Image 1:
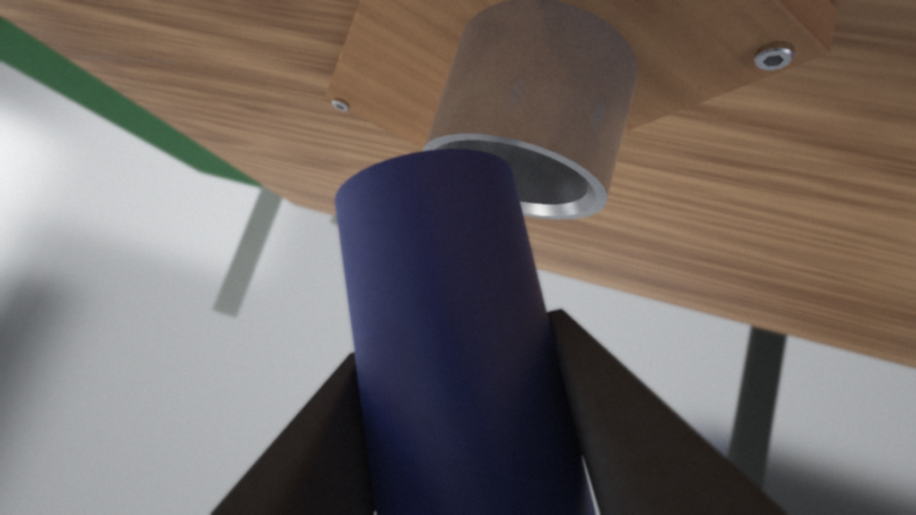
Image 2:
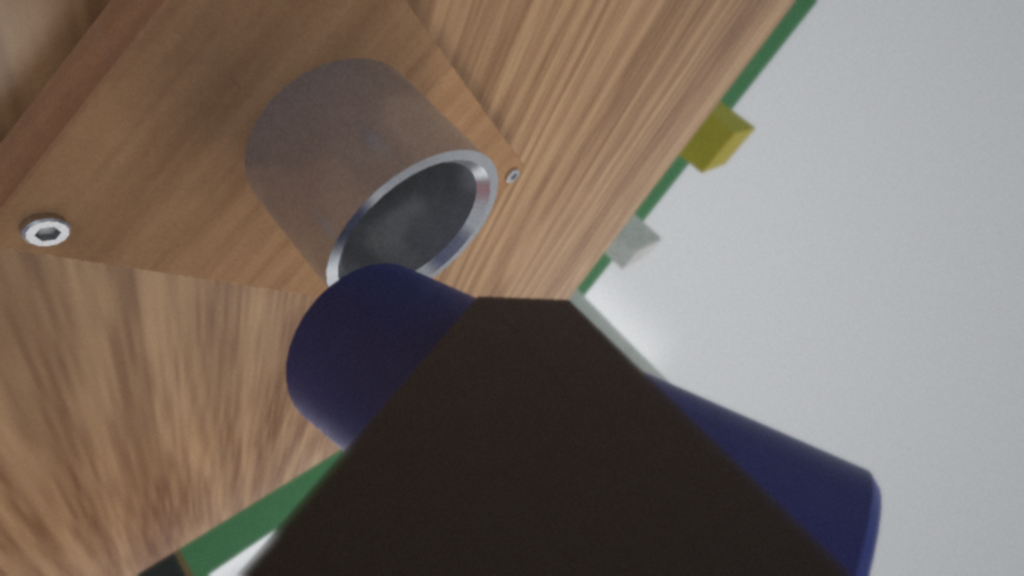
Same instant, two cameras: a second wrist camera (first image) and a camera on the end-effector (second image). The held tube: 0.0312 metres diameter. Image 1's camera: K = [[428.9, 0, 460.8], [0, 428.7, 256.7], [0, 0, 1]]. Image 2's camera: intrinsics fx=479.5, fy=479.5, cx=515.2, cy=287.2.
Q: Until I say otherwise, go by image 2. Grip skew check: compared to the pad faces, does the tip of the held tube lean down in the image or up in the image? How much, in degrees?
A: 0°

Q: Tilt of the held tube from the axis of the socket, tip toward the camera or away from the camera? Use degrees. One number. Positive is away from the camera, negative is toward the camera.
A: 23

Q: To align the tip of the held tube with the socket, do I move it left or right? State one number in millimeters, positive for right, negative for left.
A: 20.1

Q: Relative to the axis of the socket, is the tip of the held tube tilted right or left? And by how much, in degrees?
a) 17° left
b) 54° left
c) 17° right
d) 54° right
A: a
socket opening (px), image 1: (510, 183)
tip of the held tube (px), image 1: (426, 194)
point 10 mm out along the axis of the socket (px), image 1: (498, 227)
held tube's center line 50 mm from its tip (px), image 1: (484, 503)
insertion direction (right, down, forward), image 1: [0.29, -0.94, 0.17]
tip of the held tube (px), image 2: (371, 346)
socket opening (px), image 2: (420, 235)
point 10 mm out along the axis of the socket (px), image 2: (452, 270)
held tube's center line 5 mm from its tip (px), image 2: (388, 357)
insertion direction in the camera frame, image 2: [-0.66, -0.70, 0.28]
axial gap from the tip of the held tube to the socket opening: 11.9 mm
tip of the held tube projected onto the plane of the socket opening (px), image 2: (334, 300)
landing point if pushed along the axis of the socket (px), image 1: (445, 134)
